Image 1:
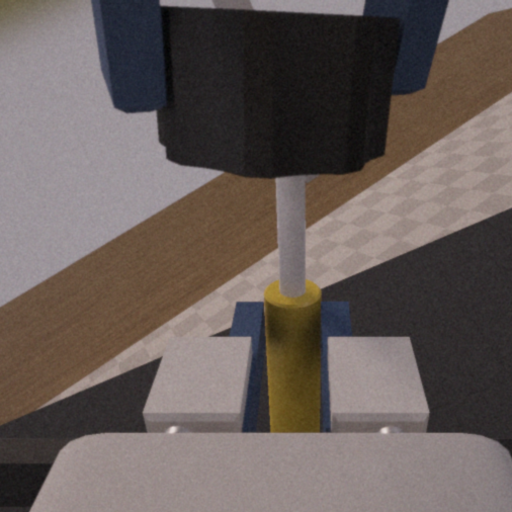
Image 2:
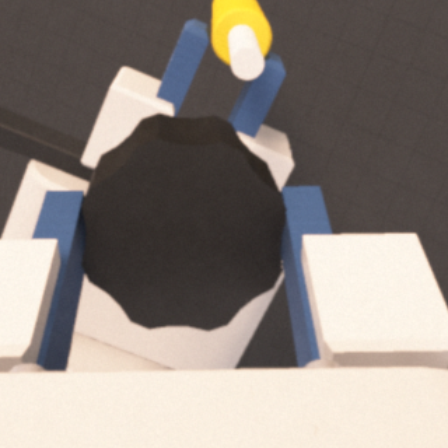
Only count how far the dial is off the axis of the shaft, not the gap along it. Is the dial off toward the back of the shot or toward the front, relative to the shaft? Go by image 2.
Toward the back
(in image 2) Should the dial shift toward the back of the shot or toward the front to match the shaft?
Toward the front
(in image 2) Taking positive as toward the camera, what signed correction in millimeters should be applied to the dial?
+24.5 mm
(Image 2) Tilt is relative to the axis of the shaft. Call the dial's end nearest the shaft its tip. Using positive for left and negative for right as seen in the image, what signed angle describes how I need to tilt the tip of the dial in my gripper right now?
-4°
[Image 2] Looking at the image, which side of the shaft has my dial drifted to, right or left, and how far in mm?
Left, 12.7 mm
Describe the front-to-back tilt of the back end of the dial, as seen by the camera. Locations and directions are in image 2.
Leaning toward the camera
